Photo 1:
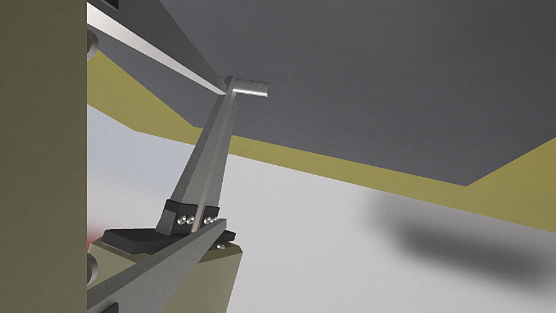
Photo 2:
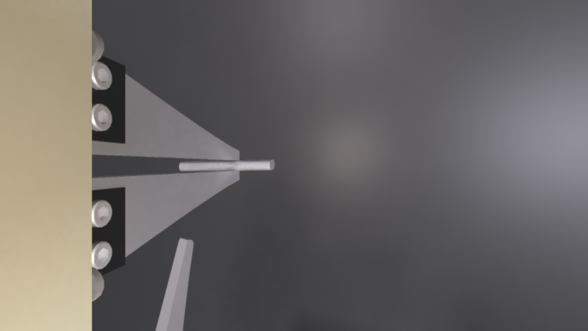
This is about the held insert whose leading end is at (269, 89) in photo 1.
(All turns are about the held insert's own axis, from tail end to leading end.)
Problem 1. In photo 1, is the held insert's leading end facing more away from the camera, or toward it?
Toward

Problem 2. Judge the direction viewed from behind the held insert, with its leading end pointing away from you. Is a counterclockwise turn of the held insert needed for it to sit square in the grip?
No

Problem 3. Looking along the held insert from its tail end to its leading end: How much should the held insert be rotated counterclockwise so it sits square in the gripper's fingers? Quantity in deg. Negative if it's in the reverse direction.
-6

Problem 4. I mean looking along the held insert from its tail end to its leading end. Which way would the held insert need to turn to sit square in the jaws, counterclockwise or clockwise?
Clockwise
